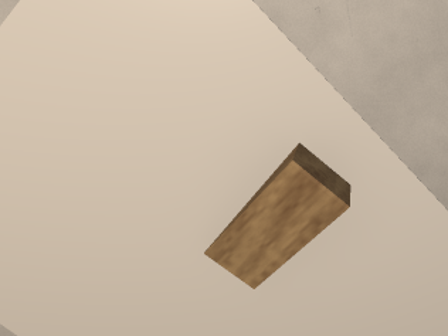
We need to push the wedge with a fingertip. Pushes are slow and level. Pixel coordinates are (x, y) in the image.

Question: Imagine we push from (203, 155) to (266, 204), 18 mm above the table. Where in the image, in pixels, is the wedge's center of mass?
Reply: (286, 211)

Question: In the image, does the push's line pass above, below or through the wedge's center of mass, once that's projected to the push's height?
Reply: Through it

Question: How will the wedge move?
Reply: It slides along with almost no turn.
